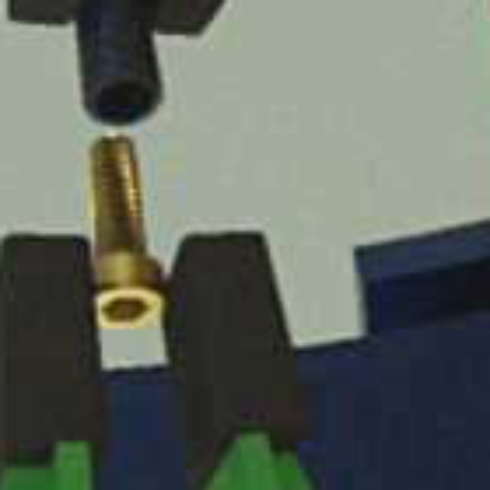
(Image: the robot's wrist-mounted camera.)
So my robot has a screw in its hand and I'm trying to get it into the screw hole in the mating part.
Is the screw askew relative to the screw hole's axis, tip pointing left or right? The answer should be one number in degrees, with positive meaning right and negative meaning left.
1
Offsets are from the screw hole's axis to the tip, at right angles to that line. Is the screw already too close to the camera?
No
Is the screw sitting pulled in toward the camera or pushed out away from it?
Pushed out away from the camera, 1 mm.
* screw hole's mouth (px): (123, 101)
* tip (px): (111, 149)
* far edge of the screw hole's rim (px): (126, 120)
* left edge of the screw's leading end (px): (88, 151)
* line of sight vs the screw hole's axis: 46 degrees
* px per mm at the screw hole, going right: 7.9
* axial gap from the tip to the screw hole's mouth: 7 mm
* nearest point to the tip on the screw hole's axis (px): (129, 140)
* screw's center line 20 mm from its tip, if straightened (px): (127, 279)
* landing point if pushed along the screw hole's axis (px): (106, 110)
